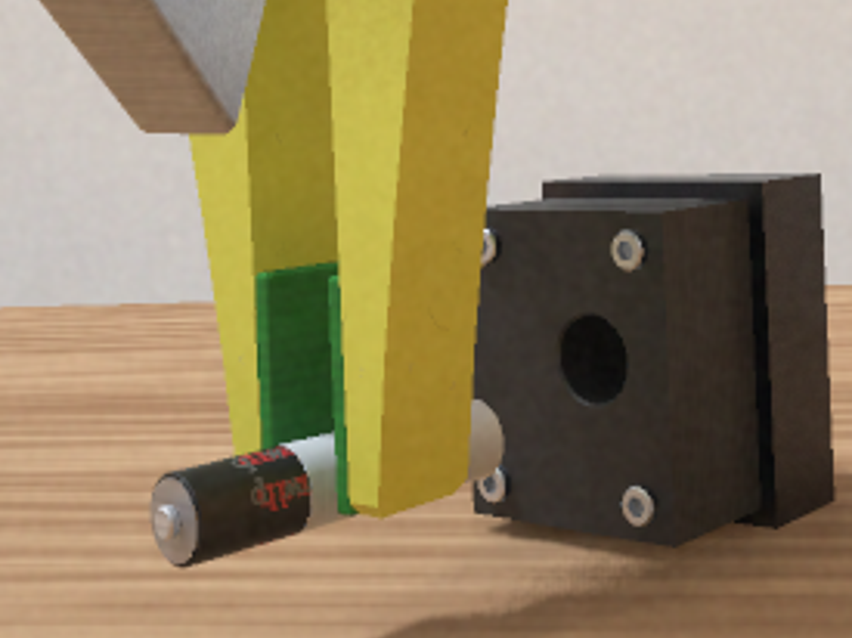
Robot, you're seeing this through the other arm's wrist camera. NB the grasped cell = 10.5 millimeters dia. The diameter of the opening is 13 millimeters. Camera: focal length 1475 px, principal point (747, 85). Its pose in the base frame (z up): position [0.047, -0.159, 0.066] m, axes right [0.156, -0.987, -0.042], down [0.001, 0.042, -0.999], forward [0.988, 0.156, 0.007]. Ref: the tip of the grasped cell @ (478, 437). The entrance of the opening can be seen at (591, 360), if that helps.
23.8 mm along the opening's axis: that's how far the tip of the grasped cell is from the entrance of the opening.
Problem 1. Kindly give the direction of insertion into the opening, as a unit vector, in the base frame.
[0.90, -0.43, 0.00]
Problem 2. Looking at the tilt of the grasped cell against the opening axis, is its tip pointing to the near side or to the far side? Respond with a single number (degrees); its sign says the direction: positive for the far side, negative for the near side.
-4
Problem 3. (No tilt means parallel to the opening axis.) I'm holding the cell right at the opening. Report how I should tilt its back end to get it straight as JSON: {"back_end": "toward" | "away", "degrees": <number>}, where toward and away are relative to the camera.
{"back_end": "toward", "degrees": 4}
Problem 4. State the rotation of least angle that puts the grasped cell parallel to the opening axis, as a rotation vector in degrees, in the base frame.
[0, 0, 4]
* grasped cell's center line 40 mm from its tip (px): (206, 512)
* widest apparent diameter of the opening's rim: 89 px
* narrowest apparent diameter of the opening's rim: 66 px
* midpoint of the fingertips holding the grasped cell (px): (352, 494)
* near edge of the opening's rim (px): (623, 350)
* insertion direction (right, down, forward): [0.56, -0.02, 0.83]
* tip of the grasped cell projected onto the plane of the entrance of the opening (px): (594, 402)
